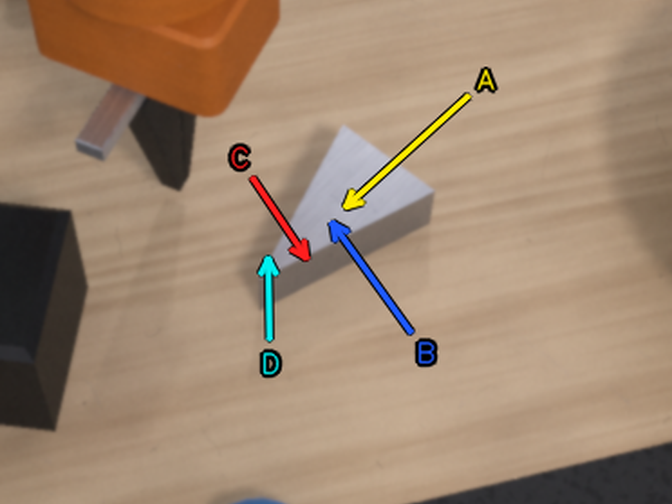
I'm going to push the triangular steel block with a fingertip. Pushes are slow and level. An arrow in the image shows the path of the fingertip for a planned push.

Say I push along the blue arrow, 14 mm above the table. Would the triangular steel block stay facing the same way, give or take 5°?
No
